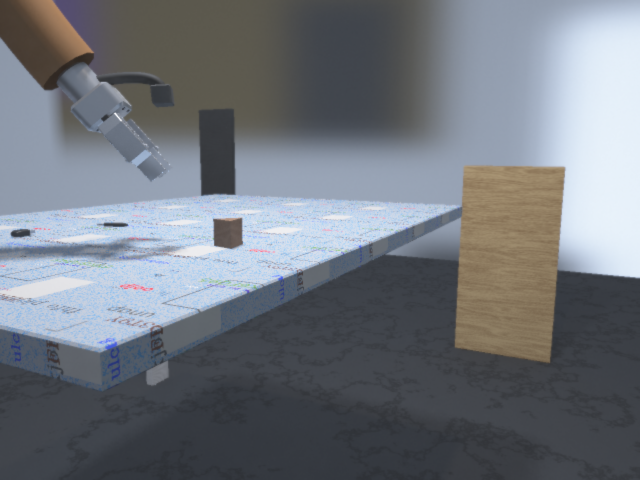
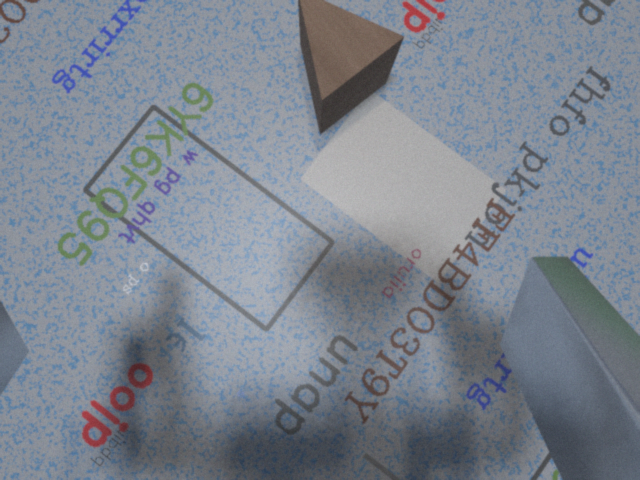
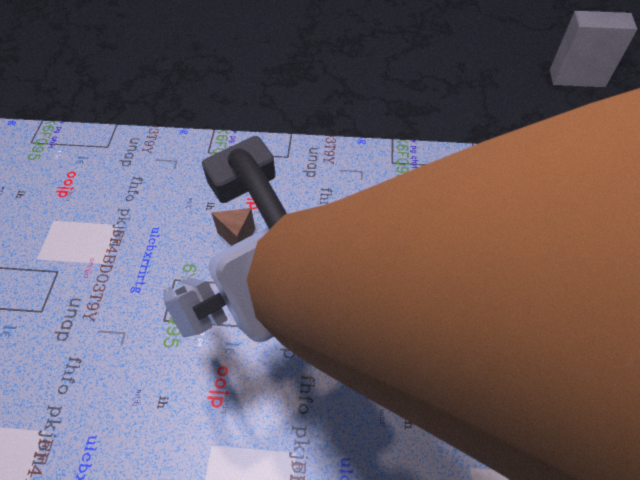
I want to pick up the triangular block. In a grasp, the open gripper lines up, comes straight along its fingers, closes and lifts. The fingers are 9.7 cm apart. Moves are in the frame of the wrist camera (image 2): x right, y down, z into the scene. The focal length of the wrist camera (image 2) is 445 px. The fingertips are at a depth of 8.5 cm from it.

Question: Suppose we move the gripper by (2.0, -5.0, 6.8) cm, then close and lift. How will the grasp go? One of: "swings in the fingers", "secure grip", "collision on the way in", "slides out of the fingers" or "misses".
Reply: misses

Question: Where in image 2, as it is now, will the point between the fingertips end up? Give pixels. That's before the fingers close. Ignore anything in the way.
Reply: (347, 131)

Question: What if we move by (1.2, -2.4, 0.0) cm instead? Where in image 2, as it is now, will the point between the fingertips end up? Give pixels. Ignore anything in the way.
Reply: (328, 183)

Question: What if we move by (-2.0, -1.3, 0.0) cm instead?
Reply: (160, 240)
